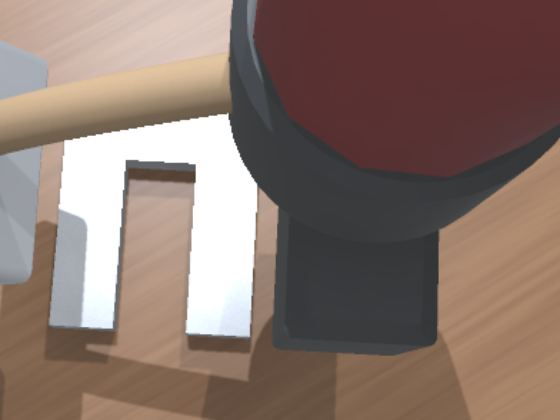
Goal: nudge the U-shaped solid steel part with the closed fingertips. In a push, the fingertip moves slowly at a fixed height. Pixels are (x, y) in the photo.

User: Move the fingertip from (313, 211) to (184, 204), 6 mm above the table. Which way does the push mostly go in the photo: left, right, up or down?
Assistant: left

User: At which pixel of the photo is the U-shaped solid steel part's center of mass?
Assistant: (159, 206)

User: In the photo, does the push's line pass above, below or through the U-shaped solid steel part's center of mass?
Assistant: Through it

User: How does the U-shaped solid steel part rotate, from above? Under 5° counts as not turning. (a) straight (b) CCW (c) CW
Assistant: a
